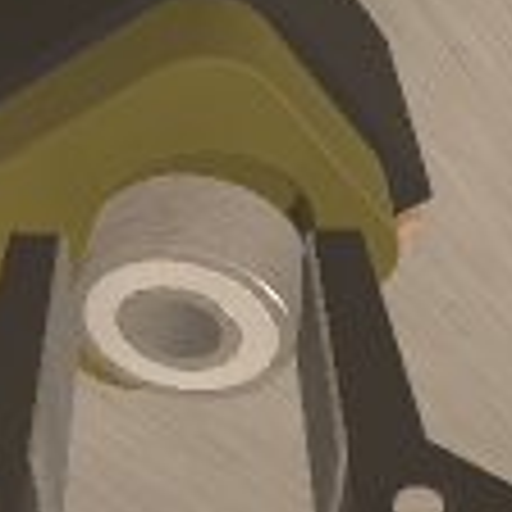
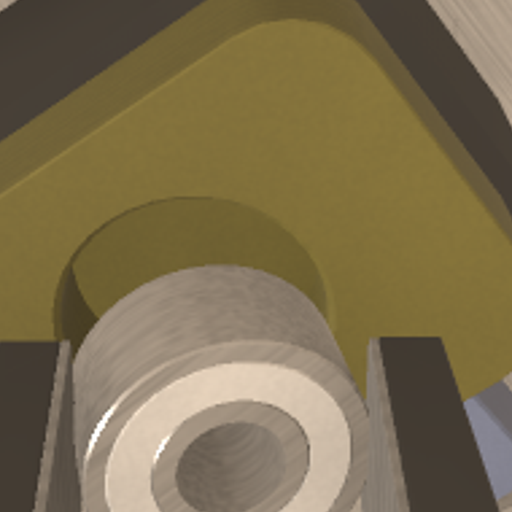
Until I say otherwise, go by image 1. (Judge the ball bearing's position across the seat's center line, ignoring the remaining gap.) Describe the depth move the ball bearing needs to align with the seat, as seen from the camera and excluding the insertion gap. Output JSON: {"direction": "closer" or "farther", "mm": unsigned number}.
{"direction": "farther", "mm": 3}
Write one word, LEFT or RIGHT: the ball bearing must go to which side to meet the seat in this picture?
RIGHT
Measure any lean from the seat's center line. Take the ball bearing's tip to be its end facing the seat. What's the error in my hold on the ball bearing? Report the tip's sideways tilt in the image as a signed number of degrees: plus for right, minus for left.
11.5°
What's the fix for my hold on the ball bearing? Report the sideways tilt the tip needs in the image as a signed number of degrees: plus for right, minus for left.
-11.5°
